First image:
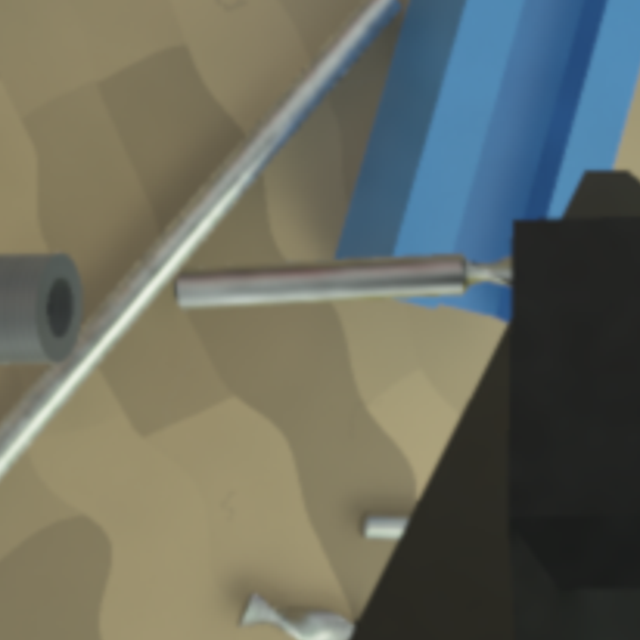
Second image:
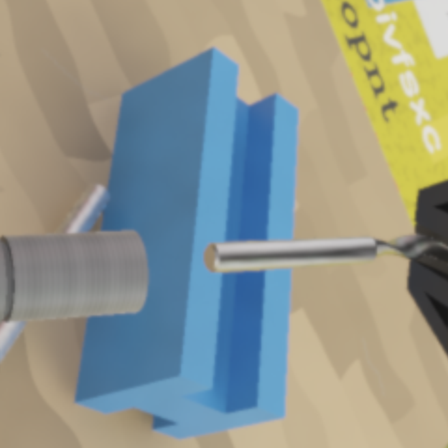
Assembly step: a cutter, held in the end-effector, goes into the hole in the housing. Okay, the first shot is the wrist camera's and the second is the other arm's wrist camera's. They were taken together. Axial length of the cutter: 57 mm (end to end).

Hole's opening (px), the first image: (60, 307)
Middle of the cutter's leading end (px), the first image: (178, 289)
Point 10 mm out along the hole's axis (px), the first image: (173, 304)
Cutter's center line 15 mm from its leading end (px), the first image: (349, 279)
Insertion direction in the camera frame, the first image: [-1.00, 0.03, 0.01]
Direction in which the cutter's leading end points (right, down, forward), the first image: [-1.00, 0.05, -0.06]
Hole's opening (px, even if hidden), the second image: (133, 271)
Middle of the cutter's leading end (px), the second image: (209, 257)
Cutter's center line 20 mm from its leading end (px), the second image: (338, 251)
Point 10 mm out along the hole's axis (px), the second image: (210, 266)
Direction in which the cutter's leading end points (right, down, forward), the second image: [-0.84, 0.01, -0.55]
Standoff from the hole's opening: 10.3 mm
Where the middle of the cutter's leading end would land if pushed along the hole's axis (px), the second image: (130, 262)
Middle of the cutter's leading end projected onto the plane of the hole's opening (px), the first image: (62, 292)
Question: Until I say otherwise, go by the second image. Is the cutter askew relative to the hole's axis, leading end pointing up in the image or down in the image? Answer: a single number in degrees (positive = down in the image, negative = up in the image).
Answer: 0
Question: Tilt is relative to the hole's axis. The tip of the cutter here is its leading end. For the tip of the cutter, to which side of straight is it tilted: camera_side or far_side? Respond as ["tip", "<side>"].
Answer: ["tip", "camera_side"]
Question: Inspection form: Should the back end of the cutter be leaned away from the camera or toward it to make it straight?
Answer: The back end should be leaned 4° toward the camera.
